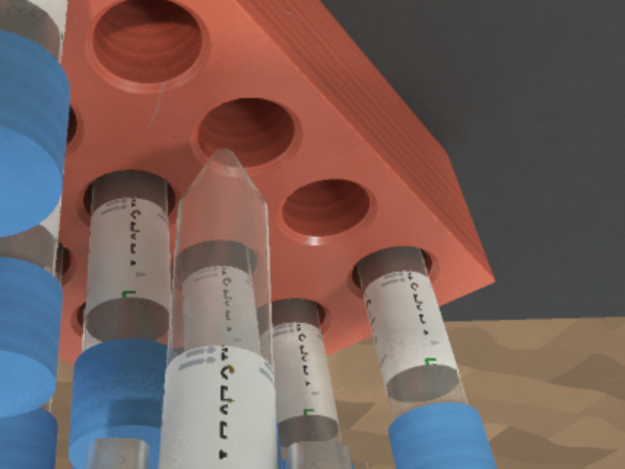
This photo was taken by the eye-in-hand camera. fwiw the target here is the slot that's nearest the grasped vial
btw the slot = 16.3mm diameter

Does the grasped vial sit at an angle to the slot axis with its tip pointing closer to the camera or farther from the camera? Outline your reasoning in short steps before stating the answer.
If it were straight, the grasped vial would be seen about 46° from end-on
It's seen about 44° from end-on
Its tail end leans 46 - 44 = 2° closer to the camera, so its tip points farther from the camera
Answer: farther
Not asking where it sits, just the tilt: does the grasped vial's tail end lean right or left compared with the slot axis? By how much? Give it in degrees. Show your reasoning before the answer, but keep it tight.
Tip at (223, 155)
30 mm back along its center line: (220, 314)
If it were straight, that would be at (240, 319)
The difference has a component of 19.1 px left
At about 7.59 px/mm, that's 19.1 / 7.59 = 2.5 mm
Its tail end leans asin(2.5 / 30) = 5° that way, so its tip points right
Answer: 5° left
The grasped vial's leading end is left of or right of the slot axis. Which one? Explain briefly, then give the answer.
Tip at (223, 155), slot at (246, 139)
Gap along the axis ≈ 5.0 mm
Pushed straight in, it lands at (221, 133)
Its miss has a component of 24.5 px left
Scale that way ≈ 6.1 px/mm
Offset = 24.5 / 6.1 = 4.0 mm
Answer: left
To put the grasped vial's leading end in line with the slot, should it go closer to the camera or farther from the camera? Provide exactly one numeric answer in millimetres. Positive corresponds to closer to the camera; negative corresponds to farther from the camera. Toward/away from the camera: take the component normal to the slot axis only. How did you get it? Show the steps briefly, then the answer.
Tip at (223, 155), slot at (246, 139)
Gap along the axis ≈ 5.0 mm
Pushed straight in, it lands at (221, 133)
Its miss has a component of 8.7 px closer to the camera
Scale that way ≈ 4.31 px/mm
Offset = 8.7 / 4.31 = 2.0 mm
Answer: -2.0
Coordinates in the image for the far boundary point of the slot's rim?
(250, 172)
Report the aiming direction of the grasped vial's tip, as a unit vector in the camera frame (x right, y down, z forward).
[0.01, -0.64, 0.77]
